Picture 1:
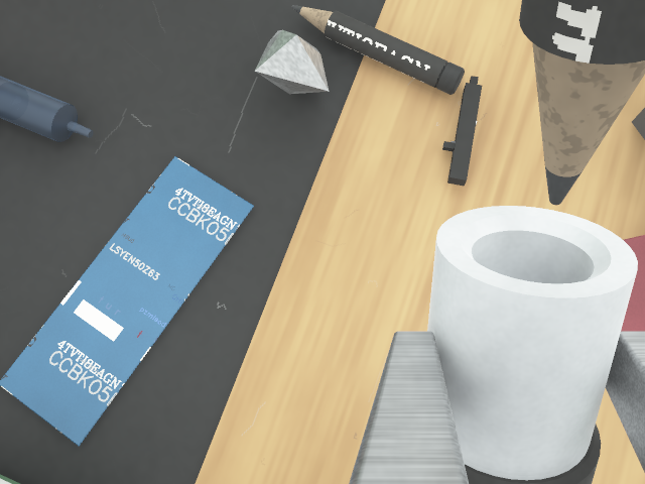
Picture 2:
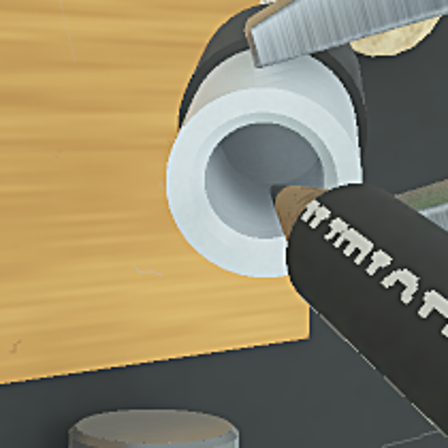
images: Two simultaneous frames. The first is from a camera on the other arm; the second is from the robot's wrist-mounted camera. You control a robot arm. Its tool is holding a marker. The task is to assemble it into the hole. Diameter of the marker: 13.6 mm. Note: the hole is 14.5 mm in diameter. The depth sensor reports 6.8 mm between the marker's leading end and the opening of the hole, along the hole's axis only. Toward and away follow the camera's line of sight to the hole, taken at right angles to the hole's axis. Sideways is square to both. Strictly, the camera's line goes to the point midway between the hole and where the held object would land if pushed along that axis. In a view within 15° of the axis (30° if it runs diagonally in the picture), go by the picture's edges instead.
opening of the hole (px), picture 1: [533, 245]
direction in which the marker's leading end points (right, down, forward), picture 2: [-0.35, -0.34, 0.88]
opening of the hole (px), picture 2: [263, 185]
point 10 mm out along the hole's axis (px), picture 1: [547, 168]
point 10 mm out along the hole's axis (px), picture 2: [260, 209]
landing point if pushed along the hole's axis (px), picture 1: [545, 253]
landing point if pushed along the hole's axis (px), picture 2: [277, 174]
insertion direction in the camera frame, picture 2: [0.02, -0.35, 0.94]
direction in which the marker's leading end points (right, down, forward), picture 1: [0.10, 0.66, 0.74]
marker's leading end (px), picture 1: [555, 200]

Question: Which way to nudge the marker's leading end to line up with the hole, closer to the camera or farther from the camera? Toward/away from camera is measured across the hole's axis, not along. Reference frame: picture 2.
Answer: farther

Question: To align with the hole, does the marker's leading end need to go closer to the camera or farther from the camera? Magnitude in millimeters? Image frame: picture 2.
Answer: 1.6 mm farther
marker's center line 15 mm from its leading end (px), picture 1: [582, 90]

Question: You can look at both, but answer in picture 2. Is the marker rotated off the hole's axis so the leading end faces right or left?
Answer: left
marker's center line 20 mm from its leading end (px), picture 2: [341, 242]
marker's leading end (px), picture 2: [275, 189]

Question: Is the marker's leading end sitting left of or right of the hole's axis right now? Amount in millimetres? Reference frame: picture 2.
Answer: 1.4 mm right
